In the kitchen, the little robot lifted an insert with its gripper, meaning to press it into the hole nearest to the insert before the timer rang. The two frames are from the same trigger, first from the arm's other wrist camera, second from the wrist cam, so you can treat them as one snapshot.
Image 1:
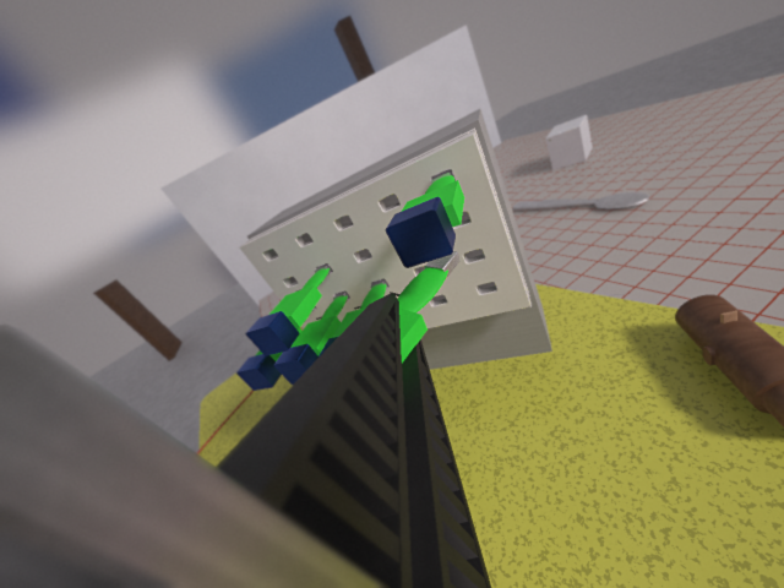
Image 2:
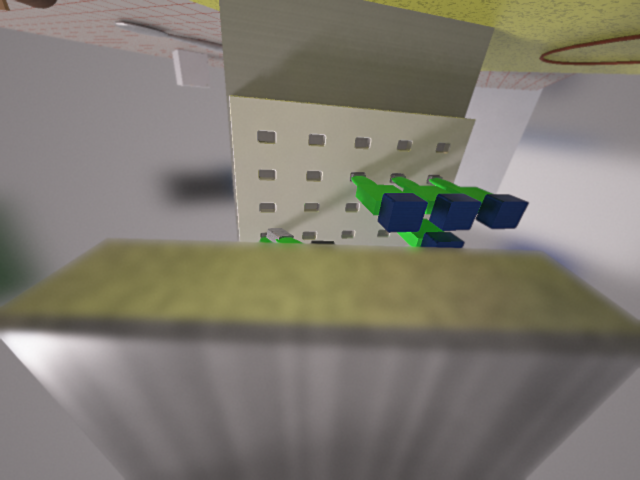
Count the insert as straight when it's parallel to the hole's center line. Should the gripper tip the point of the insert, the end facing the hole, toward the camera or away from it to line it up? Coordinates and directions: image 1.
Away from it

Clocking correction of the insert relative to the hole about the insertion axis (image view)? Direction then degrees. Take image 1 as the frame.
CCW 11 deg

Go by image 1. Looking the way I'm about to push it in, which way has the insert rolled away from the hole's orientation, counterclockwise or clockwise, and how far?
Clockwise, 11°.

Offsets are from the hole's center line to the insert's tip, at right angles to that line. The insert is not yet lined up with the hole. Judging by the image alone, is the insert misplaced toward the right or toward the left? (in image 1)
Toward the left

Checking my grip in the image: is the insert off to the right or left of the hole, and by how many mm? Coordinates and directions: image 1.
Left, 1 mm

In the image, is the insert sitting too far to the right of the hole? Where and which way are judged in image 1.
No

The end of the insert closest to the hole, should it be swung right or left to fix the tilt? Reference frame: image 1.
It should be swung left.

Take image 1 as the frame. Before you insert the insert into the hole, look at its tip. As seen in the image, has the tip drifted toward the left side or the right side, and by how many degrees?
The right side, 22 degrees

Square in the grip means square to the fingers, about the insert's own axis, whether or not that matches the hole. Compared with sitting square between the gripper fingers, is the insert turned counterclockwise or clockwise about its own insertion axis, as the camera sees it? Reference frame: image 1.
Clockwise

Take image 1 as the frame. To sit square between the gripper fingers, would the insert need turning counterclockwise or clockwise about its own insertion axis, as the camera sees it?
Counterclockwise
